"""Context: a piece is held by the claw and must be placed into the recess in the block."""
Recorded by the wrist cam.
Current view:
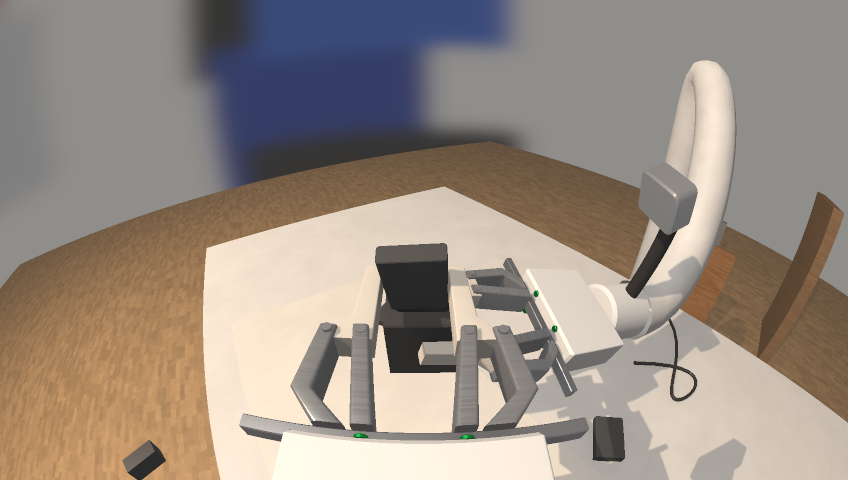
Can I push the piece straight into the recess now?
Not yet. Tilt the piece's back end 3.6° right and 15.3° away from the camera, pivoting on its leading end. Shift the piece 5 mm right. Then slide it straight in.

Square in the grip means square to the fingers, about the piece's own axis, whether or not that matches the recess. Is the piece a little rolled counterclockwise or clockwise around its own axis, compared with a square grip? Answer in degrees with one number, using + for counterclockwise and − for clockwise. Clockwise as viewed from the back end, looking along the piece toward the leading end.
0.9
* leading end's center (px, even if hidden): [418, 301]
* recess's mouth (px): [426, 301]
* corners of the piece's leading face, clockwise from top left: [391, 295], [445, 293], [446, 307], [391, 309]
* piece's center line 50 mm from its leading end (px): [411, 254]
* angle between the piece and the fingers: 69.9°
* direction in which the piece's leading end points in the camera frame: [0.06, 0.60, 0.80]
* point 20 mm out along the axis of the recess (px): [427, 278]
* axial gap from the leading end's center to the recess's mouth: 2 mm
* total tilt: 15.7°
